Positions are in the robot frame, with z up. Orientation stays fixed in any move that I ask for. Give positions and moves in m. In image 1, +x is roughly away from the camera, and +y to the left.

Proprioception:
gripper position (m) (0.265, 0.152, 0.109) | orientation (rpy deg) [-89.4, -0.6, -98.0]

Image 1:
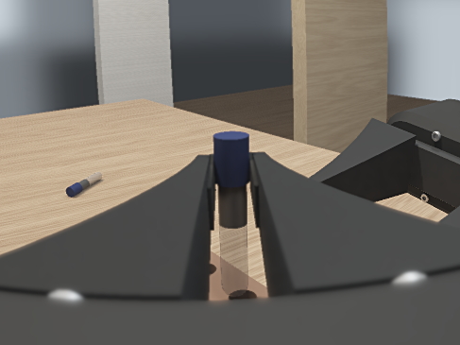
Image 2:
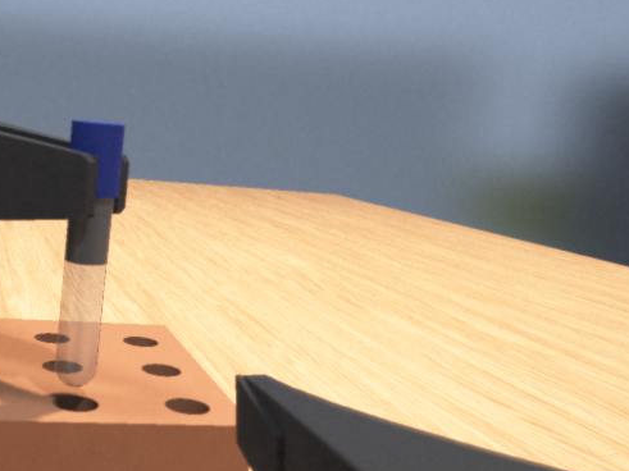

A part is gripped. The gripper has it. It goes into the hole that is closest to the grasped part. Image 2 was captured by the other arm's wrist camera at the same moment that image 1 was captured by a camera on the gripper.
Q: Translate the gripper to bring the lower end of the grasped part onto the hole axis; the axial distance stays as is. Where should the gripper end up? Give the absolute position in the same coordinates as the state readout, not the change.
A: (0.266, 0.149, 0.109)
